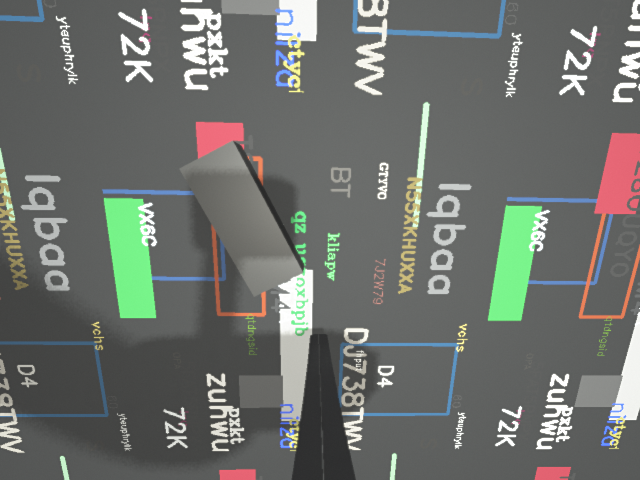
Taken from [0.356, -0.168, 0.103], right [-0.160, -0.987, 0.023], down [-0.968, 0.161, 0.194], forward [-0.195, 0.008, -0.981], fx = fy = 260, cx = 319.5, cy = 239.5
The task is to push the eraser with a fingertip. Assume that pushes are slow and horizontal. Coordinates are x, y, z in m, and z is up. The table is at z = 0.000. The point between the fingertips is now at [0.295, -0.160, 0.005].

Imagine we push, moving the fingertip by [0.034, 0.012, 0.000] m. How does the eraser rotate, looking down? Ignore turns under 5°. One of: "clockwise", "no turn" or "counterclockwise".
no turn

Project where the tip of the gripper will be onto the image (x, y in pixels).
[274, 266]

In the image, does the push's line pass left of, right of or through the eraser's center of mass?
Through it
